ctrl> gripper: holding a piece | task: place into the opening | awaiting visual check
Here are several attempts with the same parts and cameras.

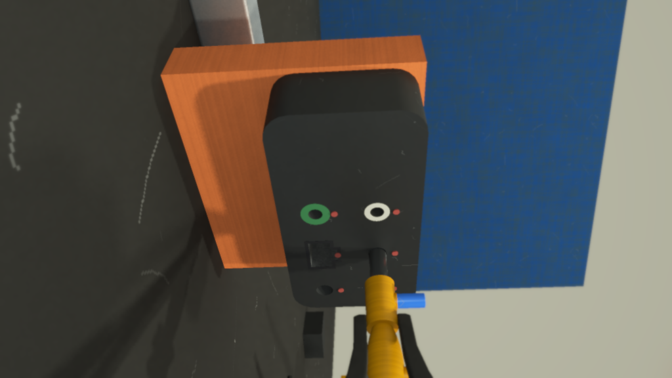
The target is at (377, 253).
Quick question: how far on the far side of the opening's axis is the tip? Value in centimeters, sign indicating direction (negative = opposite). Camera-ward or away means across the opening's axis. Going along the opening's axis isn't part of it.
0.00
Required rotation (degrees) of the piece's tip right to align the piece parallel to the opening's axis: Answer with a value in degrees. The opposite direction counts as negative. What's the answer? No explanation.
0.0
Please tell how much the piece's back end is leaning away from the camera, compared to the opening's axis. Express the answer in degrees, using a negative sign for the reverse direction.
0.0
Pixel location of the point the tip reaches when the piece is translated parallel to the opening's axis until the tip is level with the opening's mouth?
(377, 253)

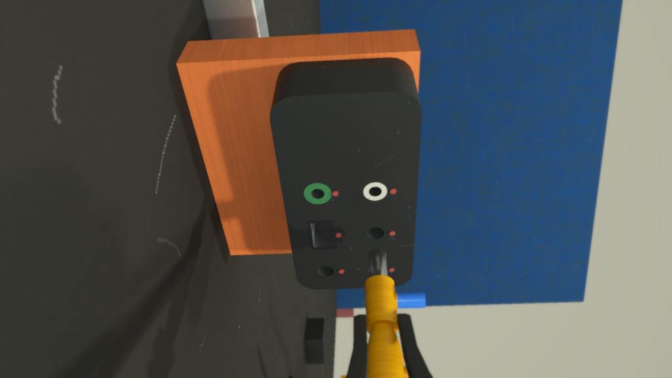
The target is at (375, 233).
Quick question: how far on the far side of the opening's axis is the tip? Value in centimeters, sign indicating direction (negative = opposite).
-0.26
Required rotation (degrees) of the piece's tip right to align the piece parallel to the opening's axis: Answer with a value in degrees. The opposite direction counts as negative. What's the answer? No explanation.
-0.1
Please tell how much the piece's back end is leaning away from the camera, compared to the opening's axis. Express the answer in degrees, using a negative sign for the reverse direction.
+2.4
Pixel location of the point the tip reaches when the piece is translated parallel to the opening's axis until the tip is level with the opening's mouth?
(375, 228)

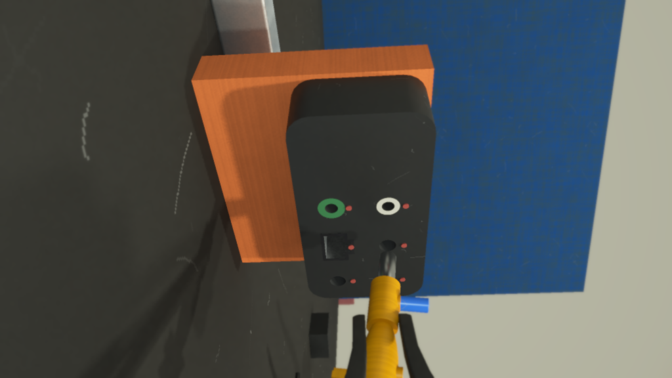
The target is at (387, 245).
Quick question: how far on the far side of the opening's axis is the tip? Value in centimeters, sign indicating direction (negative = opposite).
-0.70
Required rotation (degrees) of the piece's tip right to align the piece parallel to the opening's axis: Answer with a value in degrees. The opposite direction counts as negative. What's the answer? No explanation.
-7.3
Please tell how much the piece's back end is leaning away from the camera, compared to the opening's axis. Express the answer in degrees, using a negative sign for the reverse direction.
-2.9
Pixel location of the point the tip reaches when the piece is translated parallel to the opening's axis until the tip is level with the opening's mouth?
(385, 232)

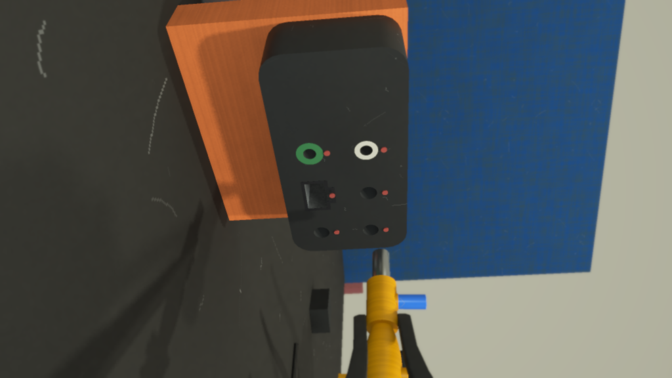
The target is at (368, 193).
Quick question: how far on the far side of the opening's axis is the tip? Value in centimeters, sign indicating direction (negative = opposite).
+0.58
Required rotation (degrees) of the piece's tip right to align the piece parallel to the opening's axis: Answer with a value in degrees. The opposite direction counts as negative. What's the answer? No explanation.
-2.5
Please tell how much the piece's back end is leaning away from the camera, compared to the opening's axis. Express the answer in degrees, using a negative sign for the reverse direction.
-0.3
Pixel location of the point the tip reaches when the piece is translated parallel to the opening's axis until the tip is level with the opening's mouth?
(377, 204)

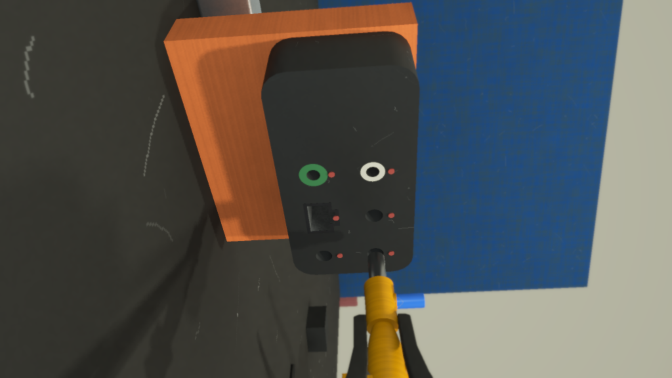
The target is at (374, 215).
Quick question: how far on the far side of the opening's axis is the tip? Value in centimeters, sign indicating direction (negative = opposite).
+0.73
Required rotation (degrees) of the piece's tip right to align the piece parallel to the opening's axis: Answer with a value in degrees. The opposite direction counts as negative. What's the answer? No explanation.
+0.9
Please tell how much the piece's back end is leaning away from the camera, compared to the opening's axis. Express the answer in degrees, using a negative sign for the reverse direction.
-2.9
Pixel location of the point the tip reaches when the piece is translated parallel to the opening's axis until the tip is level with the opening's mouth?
(373, 230)

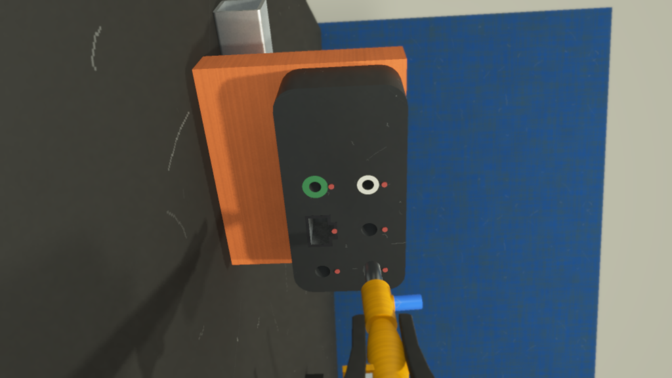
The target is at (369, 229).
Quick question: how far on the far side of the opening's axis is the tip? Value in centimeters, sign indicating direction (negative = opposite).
0.00
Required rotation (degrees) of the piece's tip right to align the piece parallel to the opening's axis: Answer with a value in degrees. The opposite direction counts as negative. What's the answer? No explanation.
+3.5
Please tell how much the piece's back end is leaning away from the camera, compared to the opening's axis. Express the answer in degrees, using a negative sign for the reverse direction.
-2.5
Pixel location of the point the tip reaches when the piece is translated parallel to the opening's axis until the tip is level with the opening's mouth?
(369, 229)

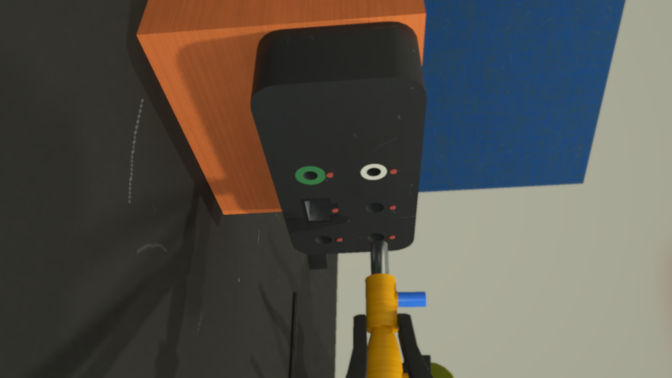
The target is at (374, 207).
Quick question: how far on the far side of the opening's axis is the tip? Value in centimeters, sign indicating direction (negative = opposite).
+0.44
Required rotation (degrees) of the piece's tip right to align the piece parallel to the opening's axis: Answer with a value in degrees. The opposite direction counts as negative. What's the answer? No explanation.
-1.4
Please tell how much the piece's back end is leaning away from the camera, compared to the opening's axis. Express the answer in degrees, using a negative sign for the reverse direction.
+1.4
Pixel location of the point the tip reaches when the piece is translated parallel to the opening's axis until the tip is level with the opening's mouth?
(377, 215)

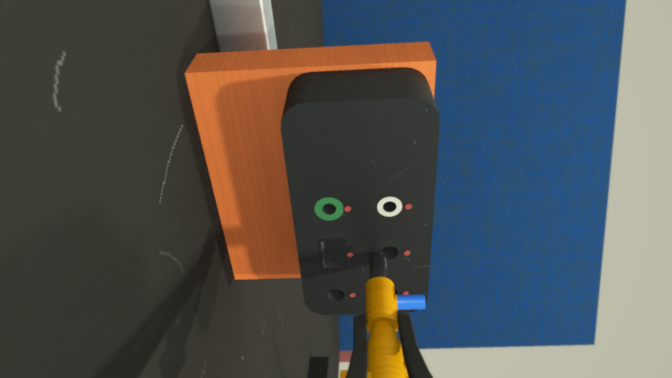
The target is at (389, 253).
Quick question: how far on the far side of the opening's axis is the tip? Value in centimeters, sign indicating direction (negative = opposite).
+0.18
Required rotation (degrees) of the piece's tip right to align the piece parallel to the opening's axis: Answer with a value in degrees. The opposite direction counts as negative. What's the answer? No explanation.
0.0
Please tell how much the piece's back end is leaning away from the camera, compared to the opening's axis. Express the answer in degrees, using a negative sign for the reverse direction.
0.0
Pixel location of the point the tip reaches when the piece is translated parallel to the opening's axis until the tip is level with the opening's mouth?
(377, 257)
